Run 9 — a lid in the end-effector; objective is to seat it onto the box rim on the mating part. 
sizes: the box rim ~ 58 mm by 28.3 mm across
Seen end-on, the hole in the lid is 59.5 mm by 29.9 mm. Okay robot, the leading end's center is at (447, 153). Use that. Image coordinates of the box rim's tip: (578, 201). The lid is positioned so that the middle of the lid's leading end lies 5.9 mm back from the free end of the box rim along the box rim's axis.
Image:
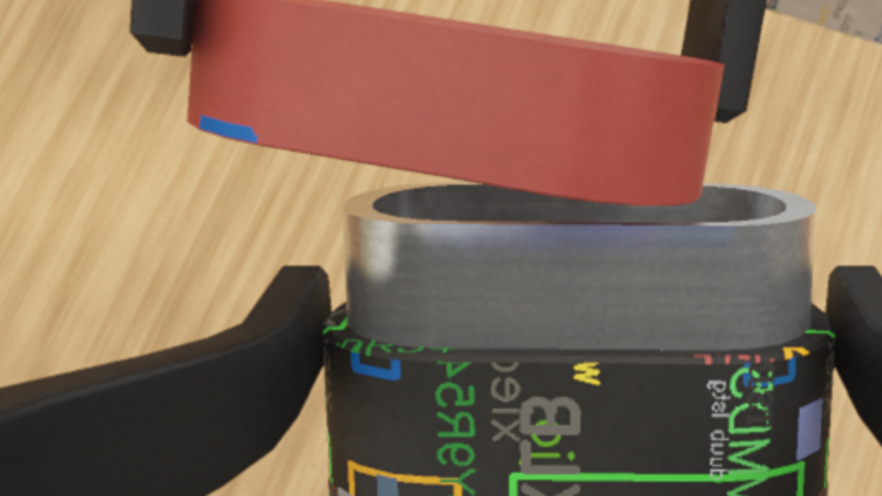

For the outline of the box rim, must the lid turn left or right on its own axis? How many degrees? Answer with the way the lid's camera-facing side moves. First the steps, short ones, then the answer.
Across its leading end, its midline runs from (207, 113) to (700, 196)
Matched to the box rim, that would run from (194, 115) to (699, 191)
So it's rolled about 7° left
Final answer: right, 7 degrees
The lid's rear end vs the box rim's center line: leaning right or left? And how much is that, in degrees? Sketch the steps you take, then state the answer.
Leading end at (447, 153)
10 mm back along its center line: (457, 73)
If it were straight, that would be at (445, 72)
The difference has a component of 12.0 px right
At about 8.28 px/mm, that's 12.0 / 8.28 = 1.4 mm
Its rear end leans asin(1.4 / 10) = 8° that way, so its leading end points left
Final answer: right, 8 degrees
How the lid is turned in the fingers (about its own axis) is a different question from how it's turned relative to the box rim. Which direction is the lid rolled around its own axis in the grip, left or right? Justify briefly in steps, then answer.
Across its leading end, its midline runs from (207, 113) to (700, 196)
Square in the fingers, that would run from (174, 125) to (680, 177)
So it's rolled about 25° left
Final answer: left
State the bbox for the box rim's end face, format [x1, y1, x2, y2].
[342, 182, 814, 225]
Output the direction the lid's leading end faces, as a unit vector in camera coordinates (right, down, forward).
[-0.15, 0.97, 0.20]
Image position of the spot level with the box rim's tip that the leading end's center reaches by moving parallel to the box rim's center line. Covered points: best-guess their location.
(448, 201)
